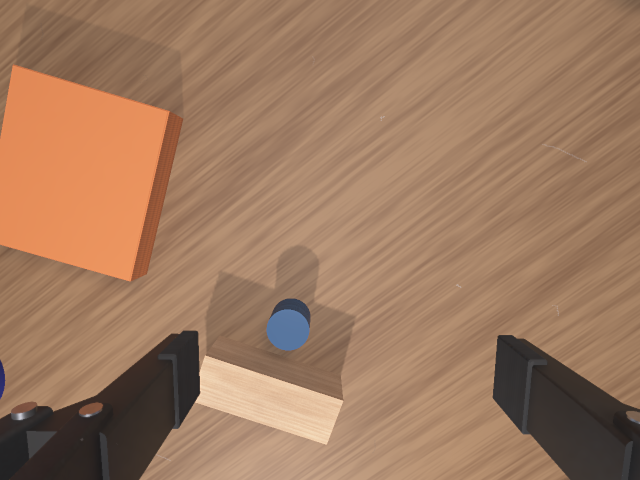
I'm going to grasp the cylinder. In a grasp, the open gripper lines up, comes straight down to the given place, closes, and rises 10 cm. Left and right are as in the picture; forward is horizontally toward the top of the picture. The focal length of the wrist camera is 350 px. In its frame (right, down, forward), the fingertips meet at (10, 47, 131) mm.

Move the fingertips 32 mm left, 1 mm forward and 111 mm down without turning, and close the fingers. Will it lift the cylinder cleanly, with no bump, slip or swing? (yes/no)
no

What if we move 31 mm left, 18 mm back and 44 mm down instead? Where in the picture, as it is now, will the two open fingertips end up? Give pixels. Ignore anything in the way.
(170, 355) and (387, 358)

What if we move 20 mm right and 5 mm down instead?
(256, 356) and (541, 360)
